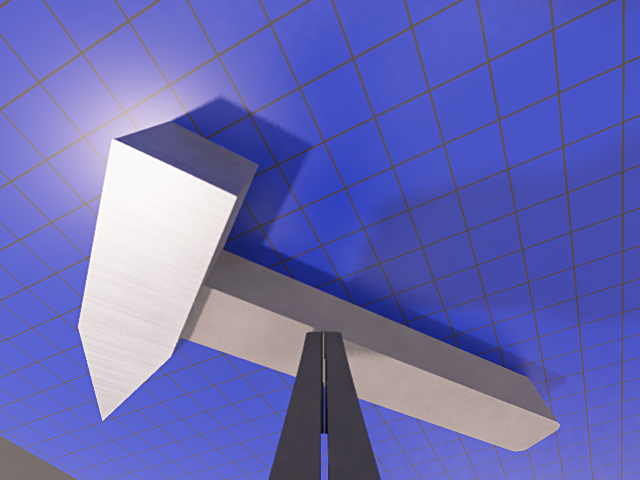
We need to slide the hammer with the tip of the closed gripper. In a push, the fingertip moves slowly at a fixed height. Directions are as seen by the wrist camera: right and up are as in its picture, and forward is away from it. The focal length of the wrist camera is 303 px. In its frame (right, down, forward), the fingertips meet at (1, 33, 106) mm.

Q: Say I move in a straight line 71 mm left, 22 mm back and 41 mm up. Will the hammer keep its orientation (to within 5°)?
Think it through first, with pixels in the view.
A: The push goes from (323, 335) to (68, 211).
In the view, it goes mostly left.
The center of mass is at (184, 283). Projected to the push's height, it's at (171, 302).
The push's line passes above the center of mass.
Pushing left, above the center of mass, turns it counterclockwise.
Answer: No.
